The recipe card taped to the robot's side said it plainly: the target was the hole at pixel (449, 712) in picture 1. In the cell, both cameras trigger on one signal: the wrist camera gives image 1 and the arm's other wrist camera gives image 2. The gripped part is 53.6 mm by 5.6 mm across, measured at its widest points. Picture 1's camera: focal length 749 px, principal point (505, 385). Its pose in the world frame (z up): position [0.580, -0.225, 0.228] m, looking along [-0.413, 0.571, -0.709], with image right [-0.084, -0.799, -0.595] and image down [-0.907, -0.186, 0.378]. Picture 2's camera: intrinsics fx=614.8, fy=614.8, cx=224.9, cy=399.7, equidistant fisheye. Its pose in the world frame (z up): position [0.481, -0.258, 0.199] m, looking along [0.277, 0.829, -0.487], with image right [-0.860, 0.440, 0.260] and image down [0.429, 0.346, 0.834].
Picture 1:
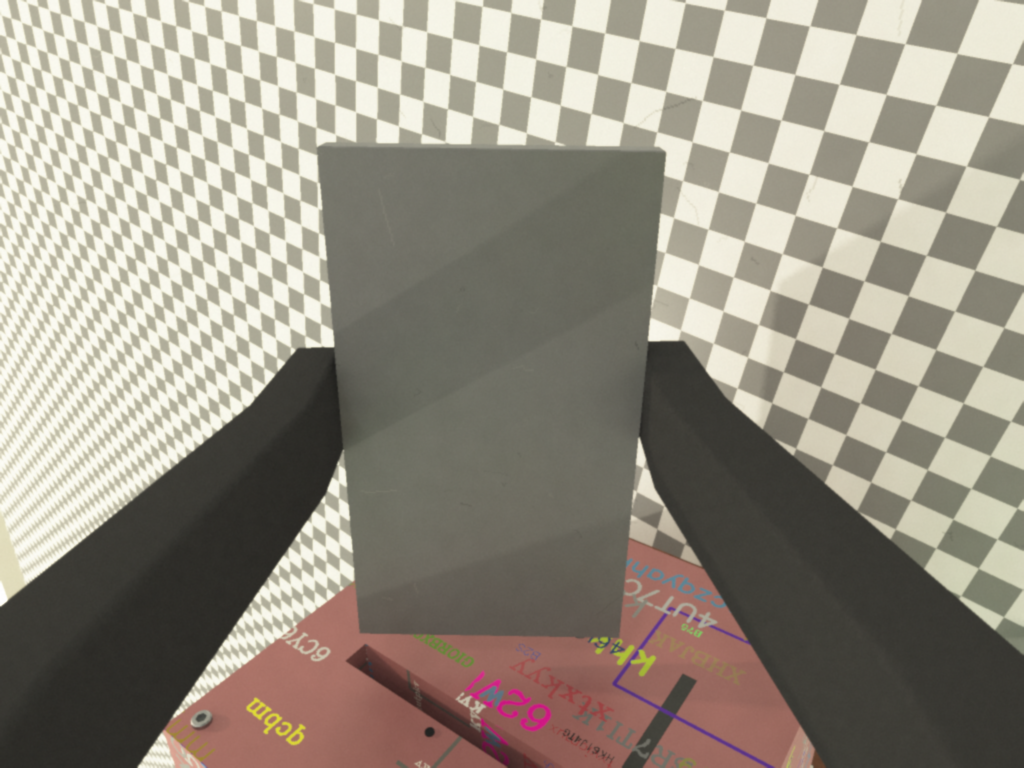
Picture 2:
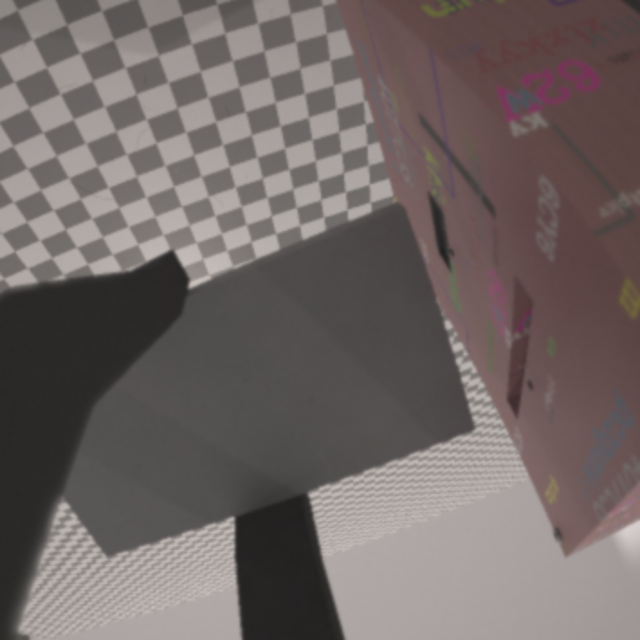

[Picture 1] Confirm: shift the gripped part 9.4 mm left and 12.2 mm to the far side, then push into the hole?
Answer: Not yet. That move goes the wrong way. Tilt the gripped part's back end 2.3 deg left and 2.3 deg to the near side, pivoting on its leading end. Roll it 35.9 deg clockwise, as seen from its back end. Shift the gripped part 9.4 mm left and 12.2 mm to the near side. Then slide it straight in.
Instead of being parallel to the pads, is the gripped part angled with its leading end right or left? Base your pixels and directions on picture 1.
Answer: left
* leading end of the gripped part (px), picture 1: (489, 626)
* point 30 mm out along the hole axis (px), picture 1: (439, 598)
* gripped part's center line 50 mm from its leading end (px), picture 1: (490, 413)
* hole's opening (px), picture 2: (517, 360)
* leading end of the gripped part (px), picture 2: (442, 322)
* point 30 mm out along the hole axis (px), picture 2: (382, 421)
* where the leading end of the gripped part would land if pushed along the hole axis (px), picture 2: (483, 303)
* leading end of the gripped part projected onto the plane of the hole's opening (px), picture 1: (491, 660)
